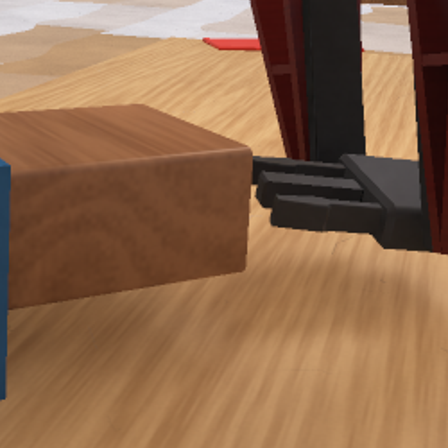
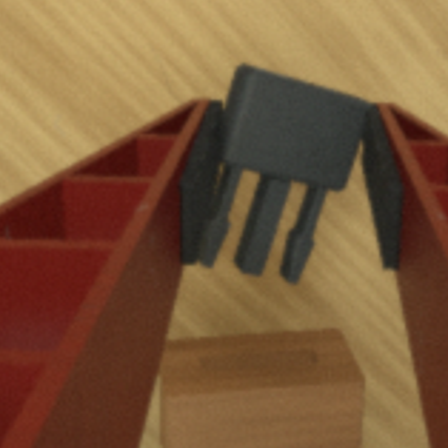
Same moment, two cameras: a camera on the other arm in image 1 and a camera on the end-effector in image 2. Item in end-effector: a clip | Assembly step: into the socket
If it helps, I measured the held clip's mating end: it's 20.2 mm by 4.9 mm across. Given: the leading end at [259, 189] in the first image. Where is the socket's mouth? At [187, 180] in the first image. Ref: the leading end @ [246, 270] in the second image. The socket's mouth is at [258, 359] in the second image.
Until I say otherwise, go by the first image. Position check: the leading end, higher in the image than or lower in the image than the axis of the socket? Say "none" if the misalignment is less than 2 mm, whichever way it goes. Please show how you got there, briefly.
Leading end at [259, 189], socket at [187, 180]
Gap along the axis ≈ 15.5 mm
Pushed straight in, it lands at [180, 198]
Its miss has a component of 17.0 px toward the bottom of the picture
Scale that way ≈ 6.32 px/mm
Offset = 17.0 / 6.32 = 2.7 mm
So: Lower
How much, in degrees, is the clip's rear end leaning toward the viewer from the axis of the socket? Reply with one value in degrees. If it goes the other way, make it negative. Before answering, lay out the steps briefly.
Leading end at [259, 189]
20 mm back along its center line: [370, 199]
If it were straight, that would be at [351, 178]
The difference has a component of 19.9 px toward the viewer
At about 3.86 px/mm, that's 19.9 / 3.86 = 5.2 mm
Its rear end leans asin(5.2 / 20) = 15° that way, so its leading end points away from the viewer
So: +15
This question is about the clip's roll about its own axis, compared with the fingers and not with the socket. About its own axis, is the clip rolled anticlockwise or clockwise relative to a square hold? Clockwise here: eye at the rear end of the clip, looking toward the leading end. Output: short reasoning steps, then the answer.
Across its leading end, its midline runs from [256, 202] to [262, 175]
Square in the fingers, that would run from [258, 204] to [260, 174]
So it's rolled about 22° anticlockwise
So: Anticlockwise
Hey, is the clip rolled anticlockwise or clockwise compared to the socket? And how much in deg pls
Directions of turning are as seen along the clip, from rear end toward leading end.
Anticlockwise, 9°
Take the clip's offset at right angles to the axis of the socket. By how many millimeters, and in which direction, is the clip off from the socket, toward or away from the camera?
2.8 mm away from the camera
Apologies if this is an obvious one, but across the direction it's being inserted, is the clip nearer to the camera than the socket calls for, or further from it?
further
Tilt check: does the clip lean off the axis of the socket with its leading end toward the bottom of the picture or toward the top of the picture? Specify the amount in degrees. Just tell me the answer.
Up, 11°
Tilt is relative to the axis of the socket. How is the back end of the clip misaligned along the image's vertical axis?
Tilted down
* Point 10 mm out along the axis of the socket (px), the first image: [239, 175]
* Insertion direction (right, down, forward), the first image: [-0.89, 0.04, -0.46]
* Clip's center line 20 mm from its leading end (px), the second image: [281, 162]
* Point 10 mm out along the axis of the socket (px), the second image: [259, 308]
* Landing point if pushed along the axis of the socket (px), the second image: [245, 350]
